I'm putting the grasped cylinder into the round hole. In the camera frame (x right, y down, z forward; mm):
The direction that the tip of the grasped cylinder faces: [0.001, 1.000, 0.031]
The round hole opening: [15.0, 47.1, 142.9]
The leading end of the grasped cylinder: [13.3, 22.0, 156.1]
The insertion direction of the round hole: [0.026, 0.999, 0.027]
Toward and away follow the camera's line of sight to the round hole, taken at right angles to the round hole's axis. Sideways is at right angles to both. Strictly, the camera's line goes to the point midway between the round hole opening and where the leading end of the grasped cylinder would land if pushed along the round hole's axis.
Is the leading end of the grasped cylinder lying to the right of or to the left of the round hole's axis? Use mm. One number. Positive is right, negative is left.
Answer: -2.3
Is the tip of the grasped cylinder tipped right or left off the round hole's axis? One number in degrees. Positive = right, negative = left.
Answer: -1
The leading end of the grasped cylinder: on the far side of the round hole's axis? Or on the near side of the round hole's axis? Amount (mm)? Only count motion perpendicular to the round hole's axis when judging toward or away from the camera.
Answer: Far side, 13.7 mm
